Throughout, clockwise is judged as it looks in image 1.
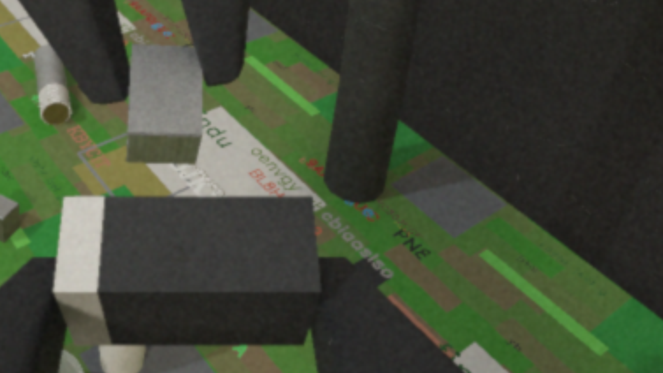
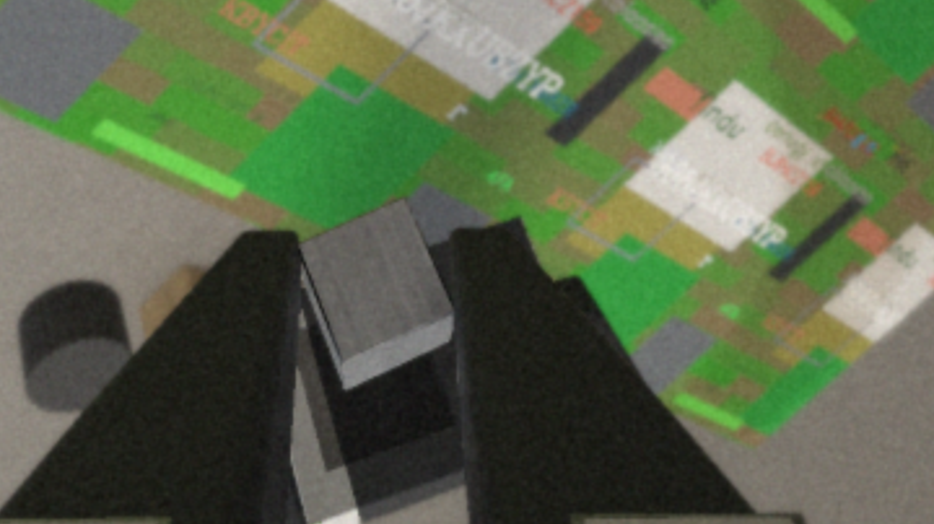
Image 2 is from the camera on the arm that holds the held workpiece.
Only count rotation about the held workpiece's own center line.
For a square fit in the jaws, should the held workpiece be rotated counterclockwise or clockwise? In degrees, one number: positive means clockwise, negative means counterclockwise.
-23
